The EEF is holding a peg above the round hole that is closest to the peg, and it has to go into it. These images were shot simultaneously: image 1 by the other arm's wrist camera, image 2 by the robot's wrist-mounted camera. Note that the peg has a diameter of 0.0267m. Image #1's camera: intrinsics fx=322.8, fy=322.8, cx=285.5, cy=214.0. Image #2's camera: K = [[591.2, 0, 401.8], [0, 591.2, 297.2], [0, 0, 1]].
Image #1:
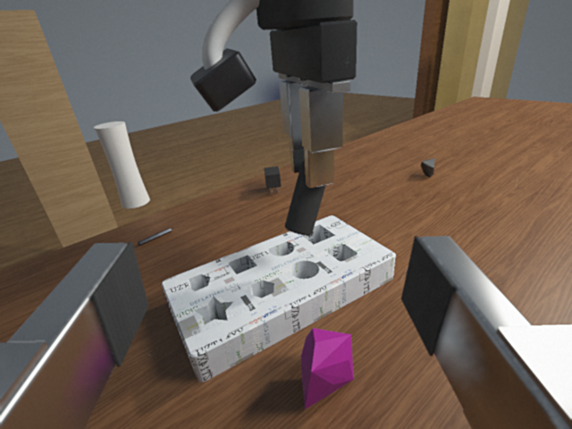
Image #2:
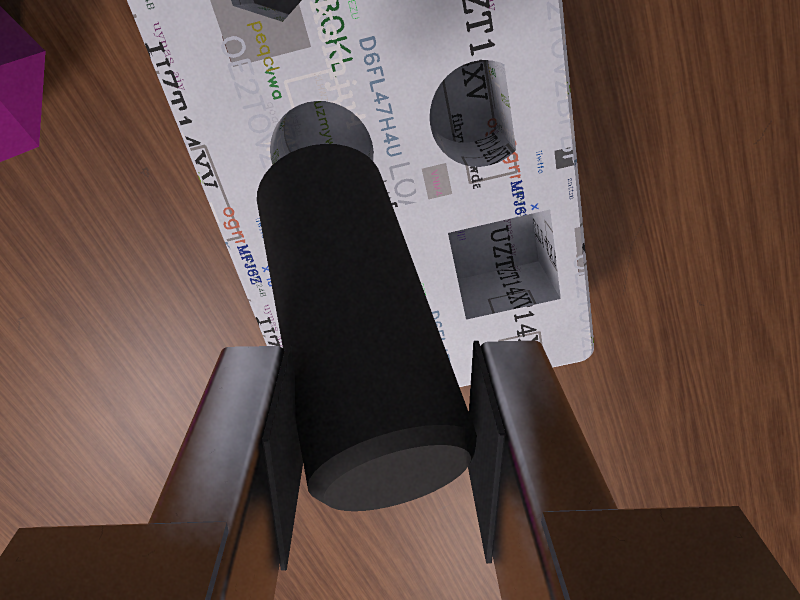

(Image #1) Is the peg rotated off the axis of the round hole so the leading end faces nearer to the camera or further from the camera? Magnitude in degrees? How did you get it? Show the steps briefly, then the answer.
If it were straight, the peg would be seen about 58° from end-on
It's seen about 80° from end-on
Its rear end leans 80 - 58 = 22° further from the camera, so its leading end points nearer to the camera
Answer: Nearer, 22 degrees
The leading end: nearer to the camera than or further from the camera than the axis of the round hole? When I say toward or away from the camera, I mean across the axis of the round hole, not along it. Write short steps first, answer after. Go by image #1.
Image #1: leading end at [297, 231], round hole at [304, 269]
Image #2: leading end at [319, 189], round hole at [322, 154]
Let g be the gap along the axis, d the offset away from image #1's camera, and s the offset to the right in image #1
s ≈ -4.1 mm
In image #1 it looks 34.5 mm out along the axis: 0.78 g + 0.62 d + 0.01 s = 34.5
In image #2 it looks 1.7 mm across the axis (right is positive): 1.0 d + 0.05 s = 1.7
Solving: g = 42.8 mm, d = 1.9 mm
Answer: Further
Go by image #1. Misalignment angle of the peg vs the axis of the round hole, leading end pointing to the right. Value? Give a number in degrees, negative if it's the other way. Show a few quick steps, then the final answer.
Leading end at [297, 231]
30 mm back along its center line: [306, 200]
If it were straight, that would be at [295, 202]
The difference has a component of 11.0 px to the right
At about 1.12 px/mm, that's 11.0 / 1.12 = 9.8 mm
Its rear end leans asin(9.8 / 30) = 19° that way, so its leading end points to the left
Answer: -19
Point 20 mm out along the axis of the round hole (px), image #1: [303, 252]
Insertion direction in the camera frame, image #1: [0.08, 0.87, 0.48]
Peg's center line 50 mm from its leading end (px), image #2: [375, 394]
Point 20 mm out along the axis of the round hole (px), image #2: [315, 174]
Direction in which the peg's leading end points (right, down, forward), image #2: [-0.26, -0.77, 0.58]
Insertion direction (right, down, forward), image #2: [-0.04, -0.47, 0.88]
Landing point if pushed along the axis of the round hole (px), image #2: [332, 142]
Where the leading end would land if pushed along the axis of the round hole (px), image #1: [300, 268]
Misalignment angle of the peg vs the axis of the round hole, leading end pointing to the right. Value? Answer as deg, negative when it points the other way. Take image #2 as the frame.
-13
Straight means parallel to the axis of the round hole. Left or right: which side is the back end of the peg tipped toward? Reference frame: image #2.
Right
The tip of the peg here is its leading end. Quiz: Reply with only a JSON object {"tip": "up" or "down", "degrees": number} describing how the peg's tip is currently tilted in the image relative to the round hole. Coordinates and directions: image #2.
{"tip": "up", "degrees": 25}
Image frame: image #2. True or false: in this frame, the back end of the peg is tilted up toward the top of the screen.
False
